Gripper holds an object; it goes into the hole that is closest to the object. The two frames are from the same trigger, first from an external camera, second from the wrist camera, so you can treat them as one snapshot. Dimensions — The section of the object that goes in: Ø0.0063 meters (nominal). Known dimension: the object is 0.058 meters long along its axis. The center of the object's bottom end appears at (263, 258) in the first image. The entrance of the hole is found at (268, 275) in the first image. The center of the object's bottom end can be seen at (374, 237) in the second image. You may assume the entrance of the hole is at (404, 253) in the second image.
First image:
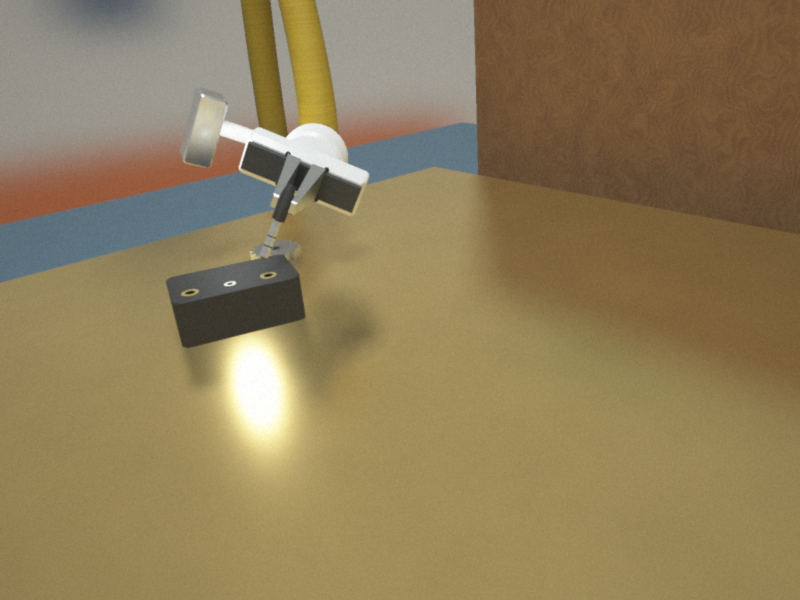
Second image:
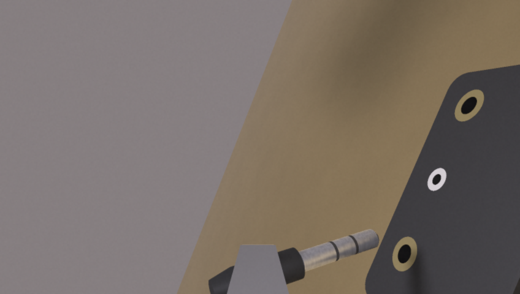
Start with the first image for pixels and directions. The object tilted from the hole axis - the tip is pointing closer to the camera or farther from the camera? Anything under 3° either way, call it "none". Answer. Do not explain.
closer

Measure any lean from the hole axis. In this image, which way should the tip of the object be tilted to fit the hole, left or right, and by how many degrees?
Right, 31 degrees

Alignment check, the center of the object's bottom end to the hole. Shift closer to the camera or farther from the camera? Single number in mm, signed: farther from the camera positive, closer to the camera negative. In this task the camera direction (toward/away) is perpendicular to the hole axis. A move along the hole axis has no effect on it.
-0.5

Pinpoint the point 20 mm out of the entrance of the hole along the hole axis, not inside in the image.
(263, 250)

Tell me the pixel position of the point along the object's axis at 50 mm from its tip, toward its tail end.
(287, 194)

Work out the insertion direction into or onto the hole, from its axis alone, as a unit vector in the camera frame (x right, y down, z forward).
[0.08, 0.91, 0.42]

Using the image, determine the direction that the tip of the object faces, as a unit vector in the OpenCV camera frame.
[-0.36, 0.93, 0.01]

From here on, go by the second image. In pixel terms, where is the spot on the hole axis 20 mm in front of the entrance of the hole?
(356, 233)

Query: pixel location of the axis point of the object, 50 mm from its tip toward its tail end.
(237, 282)

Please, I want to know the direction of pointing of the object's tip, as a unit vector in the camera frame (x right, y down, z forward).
[0.91, -0.18, 0.36]

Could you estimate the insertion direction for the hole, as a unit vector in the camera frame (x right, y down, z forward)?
[0.89, 0.40, 0.22]

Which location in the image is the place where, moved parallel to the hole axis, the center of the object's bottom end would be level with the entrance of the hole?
(407, 251)

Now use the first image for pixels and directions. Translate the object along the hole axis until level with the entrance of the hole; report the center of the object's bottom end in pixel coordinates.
(266, 275)

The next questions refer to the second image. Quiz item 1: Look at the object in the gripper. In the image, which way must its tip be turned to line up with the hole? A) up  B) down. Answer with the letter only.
B

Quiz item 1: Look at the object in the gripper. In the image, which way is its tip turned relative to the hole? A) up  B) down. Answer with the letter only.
A
